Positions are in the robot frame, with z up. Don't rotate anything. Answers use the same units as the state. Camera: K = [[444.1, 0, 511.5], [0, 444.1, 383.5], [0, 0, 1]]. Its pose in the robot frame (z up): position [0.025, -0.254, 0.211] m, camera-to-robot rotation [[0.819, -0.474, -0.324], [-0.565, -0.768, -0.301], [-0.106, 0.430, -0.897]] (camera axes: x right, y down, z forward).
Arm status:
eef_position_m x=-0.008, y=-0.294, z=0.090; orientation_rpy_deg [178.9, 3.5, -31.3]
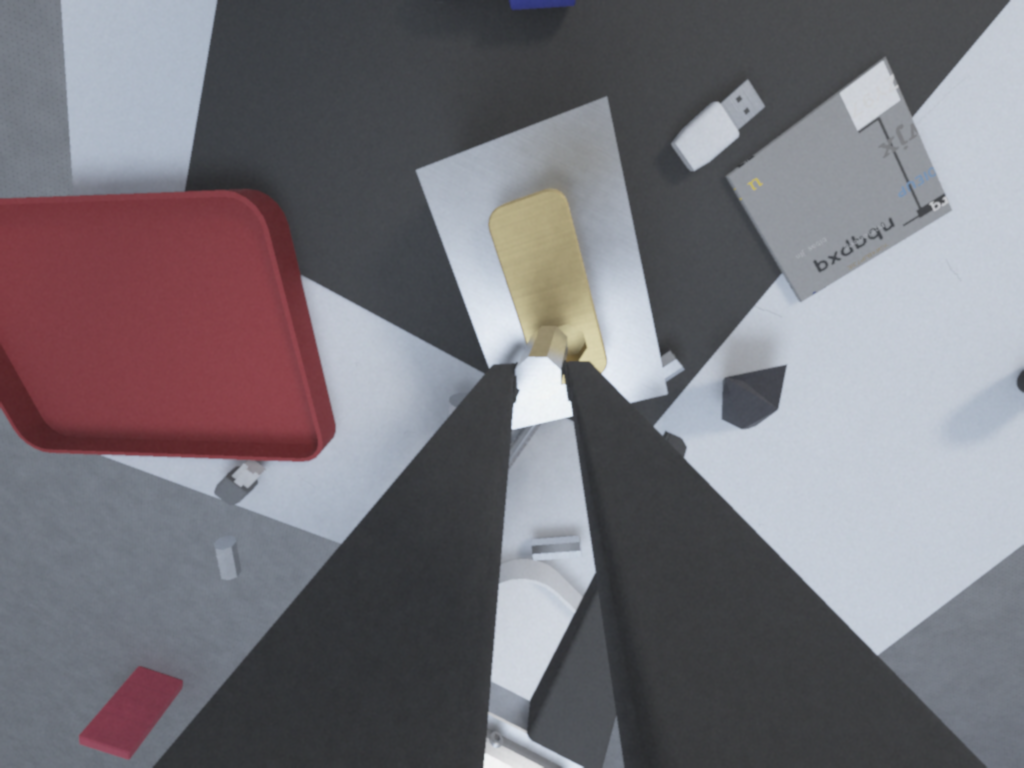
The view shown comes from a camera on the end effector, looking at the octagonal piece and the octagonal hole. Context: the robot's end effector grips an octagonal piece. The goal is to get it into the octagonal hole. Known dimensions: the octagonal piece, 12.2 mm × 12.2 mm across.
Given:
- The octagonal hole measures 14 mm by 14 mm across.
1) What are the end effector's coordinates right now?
x=-0.008, y=-0.294, z=0.090
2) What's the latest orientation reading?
[178.9, 3.5, -31.3]
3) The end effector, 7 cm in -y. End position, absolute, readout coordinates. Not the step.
x=-0.008, y=-0.364, z=0.090
